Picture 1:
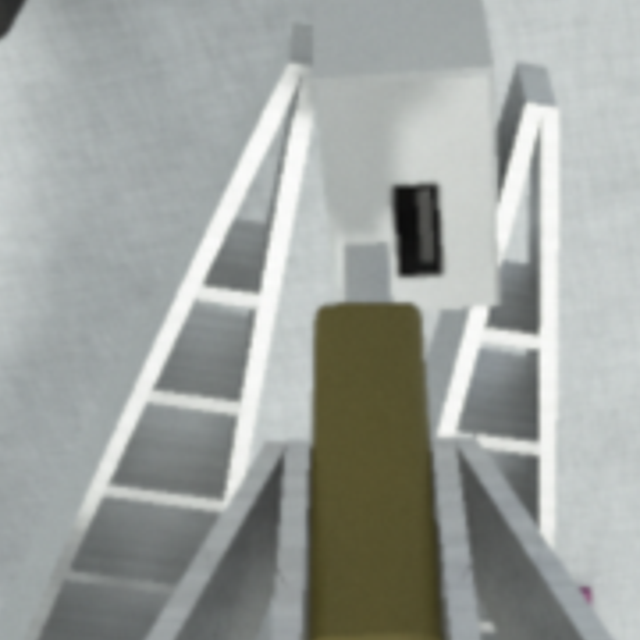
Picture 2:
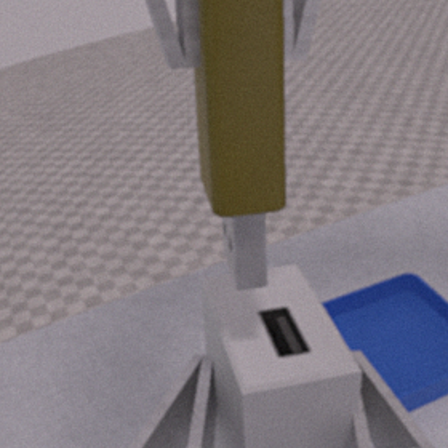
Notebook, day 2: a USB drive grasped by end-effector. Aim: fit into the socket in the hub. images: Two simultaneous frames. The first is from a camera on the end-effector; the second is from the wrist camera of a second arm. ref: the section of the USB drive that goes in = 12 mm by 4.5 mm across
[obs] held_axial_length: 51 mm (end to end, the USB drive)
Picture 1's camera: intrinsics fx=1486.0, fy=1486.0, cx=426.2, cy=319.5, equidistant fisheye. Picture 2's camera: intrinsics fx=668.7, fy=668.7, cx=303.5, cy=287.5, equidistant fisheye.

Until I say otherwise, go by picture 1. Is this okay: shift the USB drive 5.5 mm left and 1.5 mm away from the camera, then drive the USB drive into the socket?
Not yet. That move goes the wrong way. Swing the USB drive's back end 3° away from the camera, pivoting on its tip. Twist it 3° counterclockwise, as seen from its back end. Move the USB drive 5.5 mm right and 1.5 mm away from the camera. Then slide it straight in.

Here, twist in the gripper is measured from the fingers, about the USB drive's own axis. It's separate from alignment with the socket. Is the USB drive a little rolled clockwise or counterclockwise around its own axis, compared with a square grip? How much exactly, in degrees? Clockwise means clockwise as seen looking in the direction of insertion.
0°

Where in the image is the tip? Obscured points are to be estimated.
(367, 290)

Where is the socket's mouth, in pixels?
(418, 231)

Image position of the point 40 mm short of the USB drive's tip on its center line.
(374, 591)

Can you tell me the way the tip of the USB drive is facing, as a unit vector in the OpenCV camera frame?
[-0.04, -0.61, 0.79]

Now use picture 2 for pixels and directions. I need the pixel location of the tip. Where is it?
(244, 269)

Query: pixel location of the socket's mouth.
(283, 331)

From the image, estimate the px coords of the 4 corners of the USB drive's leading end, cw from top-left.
(223, 253), (252, 250), (268, 287), (236, 291)

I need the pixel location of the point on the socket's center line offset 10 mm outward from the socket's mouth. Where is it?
(283, 277)

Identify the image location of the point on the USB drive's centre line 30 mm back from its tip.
(236, 66)

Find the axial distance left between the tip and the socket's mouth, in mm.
11.3 mm

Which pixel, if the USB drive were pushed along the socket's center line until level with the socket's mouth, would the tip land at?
(246, 331)

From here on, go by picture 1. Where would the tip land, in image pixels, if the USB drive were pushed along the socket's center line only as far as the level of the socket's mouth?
(365, 222)

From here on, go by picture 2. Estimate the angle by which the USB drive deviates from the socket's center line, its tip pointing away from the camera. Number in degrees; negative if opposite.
-3
